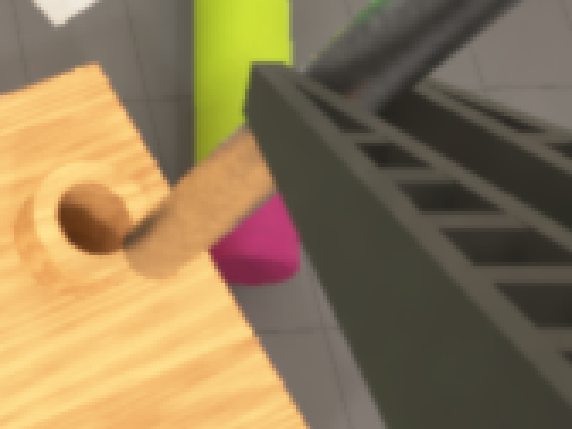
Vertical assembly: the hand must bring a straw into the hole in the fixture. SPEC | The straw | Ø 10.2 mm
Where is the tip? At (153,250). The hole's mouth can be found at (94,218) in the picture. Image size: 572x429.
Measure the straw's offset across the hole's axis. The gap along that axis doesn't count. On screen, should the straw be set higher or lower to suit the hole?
higher
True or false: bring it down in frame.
False
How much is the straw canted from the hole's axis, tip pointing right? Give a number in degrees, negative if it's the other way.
+1.4
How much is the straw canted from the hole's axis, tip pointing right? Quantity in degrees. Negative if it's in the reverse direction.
+1.4
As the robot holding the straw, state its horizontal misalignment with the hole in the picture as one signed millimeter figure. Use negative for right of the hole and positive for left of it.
-9 mm
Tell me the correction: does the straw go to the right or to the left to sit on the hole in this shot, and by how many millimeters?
To the left, 9 millimeters
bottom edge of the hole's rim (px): (99,256)
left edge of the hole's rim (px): (56,218)
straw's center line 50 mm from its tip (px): (285,136)
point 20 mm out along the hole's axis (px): (138,177)
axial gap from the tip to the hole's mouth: 1 mm
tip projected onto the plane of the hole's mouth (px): (151,252)
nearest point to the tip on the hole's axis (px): (95,217)
